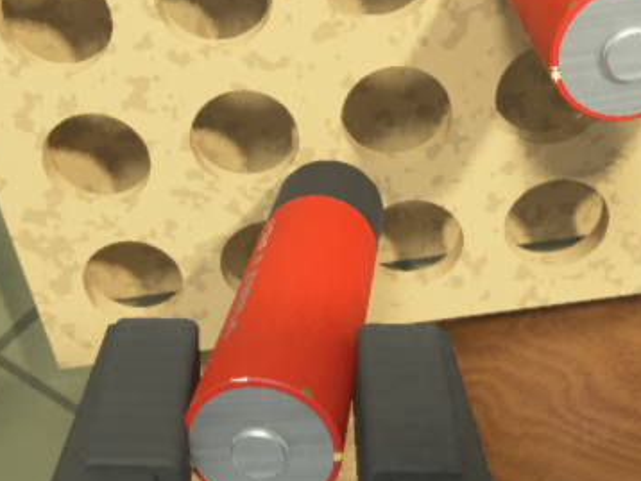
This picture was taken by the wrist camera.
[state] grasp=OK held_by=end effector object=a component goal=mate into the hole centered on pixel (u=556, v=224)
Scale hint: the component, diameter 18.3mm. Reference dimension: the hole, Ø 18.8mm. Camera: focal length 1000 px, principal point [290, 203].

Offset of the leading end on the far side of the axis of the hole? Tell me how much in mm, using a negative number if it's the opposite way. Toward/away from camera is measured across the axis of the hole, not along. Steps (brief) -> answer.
Leading end at [329, 208], hole at [556, 224]
Gap along the axis ≈ 6.6 mm
Pushed straight in, it lands at [328, 189]
Its miss has a component of 89.4 px closer to the camera
Scale that way ≈ 4.75 px/mm
Offset = 89.4 / 4.75 = 18.8 mm
Answer: -18.8
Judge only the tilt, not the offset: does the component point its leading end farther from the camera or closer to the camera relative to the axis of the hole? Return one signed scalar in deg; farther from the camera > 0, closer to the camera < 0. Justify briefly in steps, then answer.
Leading end at [329, 208]
50 mm back along its center line: [282, 373]
If it were straight, that would be at [343, 414]
The difference has a component of 48.4 px closer to the camera
At about 6.15 px/mm, that's 48.4 / 6.15 = 7.9 mm
Its tail end leans asin(7.9 / 50) = 9° that way, so its leading end points farther from the camera
Answer: 9
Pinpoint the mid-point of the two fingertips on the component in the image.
[277, 362]
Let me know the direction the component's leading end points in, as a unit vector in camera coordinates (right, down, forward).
[0.15, -0.41, 0.90]
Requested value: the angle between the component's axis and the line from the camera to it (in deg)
25 deg
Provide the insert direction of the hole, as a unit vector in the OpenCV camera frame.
[0.00, -0.52, 0.86]
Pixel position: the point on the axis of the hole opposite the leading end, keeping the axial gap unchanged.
[565, 244]
